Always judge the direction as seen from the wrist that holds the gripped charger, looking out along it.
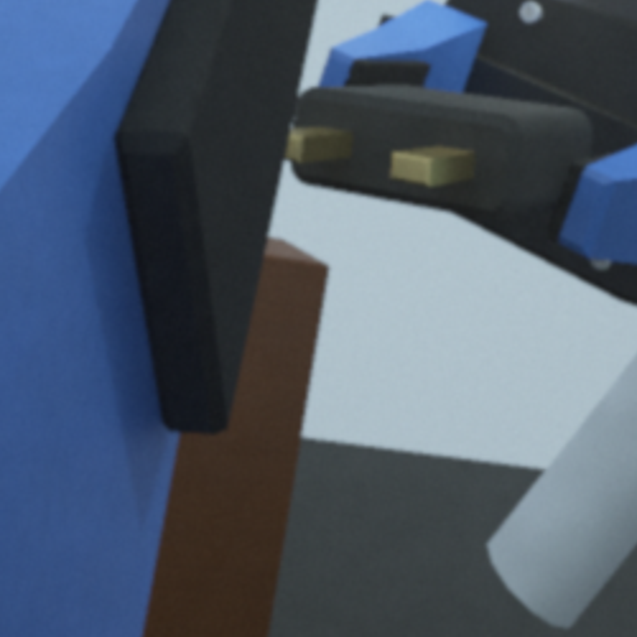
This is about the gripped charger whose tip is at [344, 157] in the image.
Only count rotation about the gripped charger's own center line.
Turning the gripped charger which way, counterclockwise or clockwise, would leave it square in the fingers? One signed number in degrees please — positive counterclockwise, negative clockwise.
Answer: 16

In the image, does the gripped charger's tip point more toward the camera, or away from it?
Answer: toward
